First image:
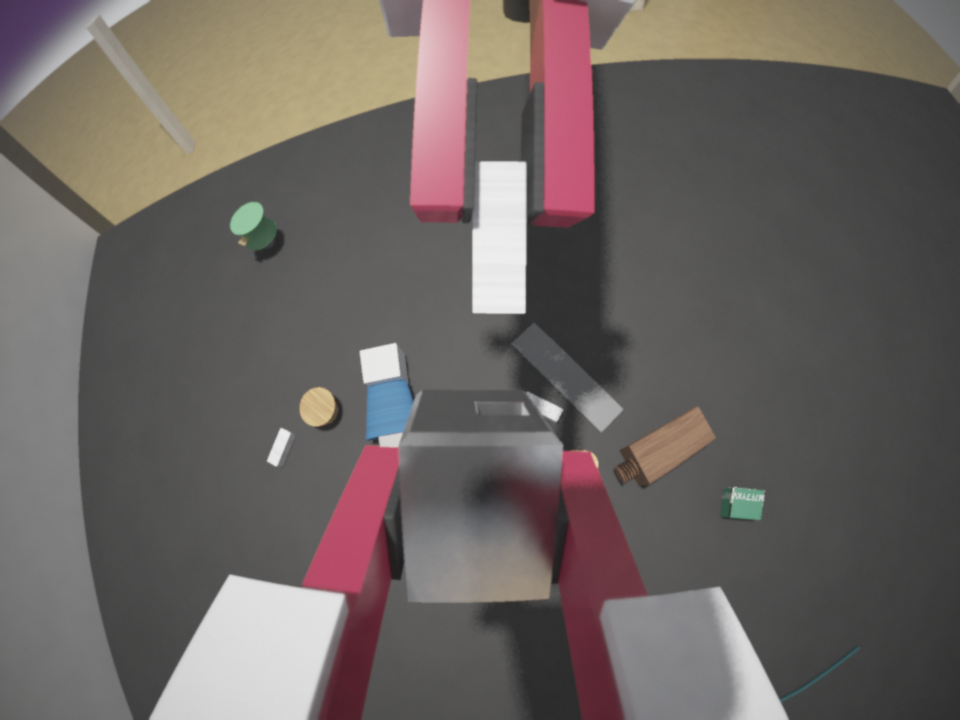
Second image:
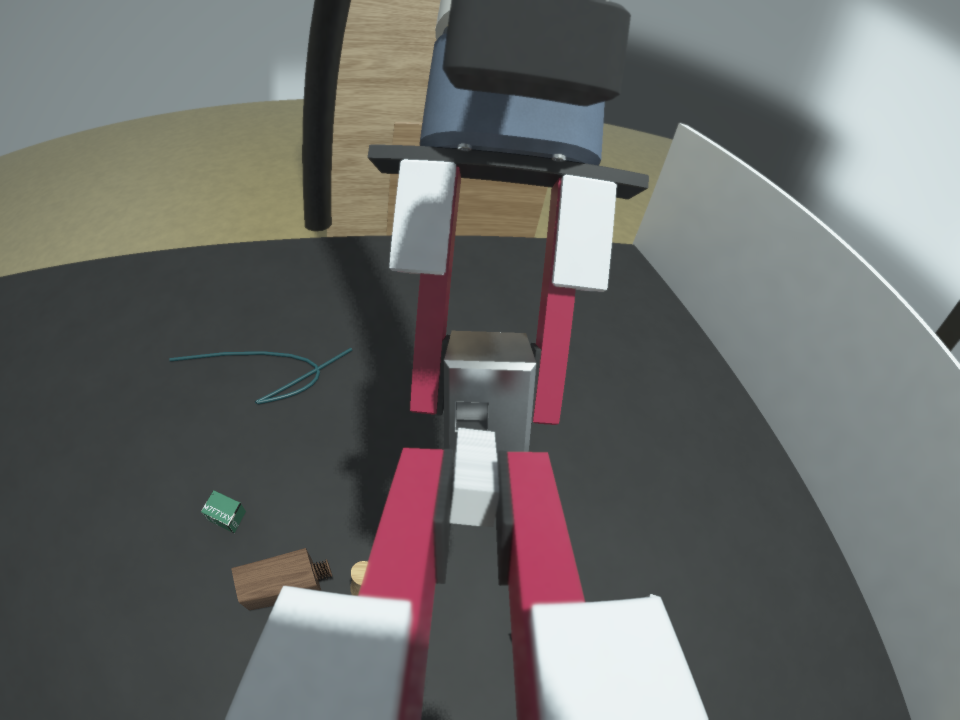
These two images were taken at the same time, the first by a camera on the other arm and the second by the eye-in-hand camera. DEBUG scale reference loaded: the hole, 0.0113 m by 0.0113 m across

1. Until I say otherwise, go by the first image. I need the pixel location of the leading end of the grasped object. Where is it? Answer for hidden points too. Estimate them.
(498, 311)
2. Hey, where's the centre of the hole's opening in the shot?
(501, 408)
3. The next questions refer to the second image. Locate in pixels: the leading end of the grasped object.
(474, 445)
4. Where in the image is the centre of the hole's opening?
(471, 417)
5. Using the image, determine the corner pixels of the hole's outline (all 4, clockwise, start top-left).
(455, 401), (488, 403), (487, 431), (455, 430)
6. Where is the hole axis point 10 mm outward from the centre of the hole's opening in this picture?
(470, 430)
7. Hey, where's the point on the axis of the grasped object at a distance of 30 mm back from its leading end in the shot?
(474, 503)
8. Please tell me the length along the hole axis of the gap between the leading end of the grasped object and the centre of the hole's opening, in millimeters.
22 mm
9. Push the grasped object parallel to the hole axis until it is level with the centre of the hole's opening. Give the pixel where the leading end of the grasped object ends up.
(475, 413)
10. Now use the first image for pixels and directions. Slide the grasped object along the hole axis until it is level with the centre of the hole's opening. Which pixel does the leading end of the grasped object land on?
(496, 409)
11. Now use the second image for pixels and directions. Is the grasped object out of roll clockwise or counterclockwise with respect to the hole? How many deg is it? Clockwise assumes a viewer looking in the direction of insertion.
Clockwise, 6°
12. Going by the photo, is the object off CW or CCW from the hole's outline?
It's off 6° CW.
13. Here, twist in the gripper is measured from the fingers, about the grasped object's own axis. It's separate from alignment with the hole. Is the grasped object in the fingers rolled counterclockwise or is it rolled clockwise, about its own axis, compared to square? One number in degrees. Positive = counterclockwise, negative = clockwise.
-6
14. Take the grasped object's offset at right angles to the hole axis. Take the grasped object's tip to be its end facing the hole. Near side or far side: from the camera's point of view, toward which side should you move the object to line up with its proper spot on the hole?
Far side
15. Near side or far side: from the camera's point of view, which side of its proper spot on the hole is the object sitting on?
Near side
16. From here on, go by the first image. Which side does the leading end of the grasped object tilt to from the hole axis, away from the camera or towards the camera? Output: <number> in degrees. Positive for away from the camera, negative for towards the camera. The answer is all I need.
+2
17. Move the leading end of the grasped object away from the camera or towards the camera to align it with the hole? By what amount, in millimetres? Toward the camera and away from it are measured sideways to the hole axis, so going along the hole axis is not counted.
Away, 2 mm
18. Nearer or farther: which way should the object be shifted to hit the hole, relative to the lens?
Farther
